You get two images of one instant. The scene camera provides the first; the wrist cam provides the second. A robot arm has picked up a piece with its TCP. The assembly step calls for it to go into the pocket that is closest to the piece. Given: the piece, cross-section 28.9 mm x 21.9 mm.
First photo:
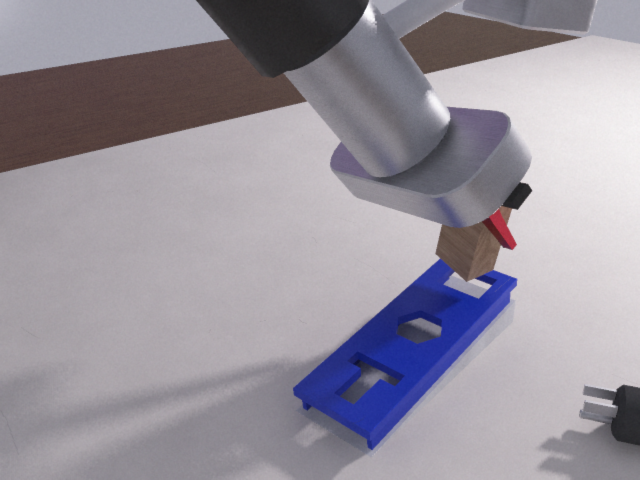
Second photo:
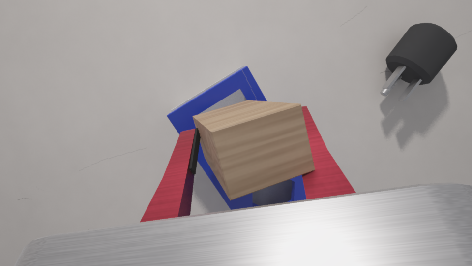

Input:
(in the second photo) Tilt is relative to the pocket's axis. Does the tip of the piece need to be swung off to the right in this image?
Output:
Yes.
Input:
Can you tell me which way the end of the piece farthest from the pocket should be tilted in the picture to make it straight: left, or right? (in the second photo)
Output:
Left
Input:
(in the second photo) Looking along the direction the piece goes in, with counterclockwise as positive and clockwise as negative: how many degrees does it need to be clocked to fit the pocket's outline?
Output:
17°
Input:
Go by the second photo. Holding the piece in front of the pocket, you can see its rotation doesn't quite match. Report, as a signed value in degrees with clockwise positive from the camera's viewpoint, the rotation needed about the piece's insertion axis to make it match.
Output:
-17 degrees
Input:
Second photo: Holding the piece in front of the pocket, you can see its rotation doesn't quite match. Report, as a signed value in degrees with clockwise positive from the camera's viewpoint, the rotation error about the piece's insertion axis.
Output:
+17 degrees
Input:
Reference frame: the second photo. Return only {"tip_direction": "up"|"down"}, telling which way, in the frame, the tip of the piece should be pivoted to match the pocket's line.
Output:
{"tip_direction": "up"}
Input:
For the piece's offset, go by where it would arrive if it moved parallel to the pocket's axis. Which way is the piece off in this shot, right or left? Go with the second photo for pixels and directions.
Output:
It's off to the left.
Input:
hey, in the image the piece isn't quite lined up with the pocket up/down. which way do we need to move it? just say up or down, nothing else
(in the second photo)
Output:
up
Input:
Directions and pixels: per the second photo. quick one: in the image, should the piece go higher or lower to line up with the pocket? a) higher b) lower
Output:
a
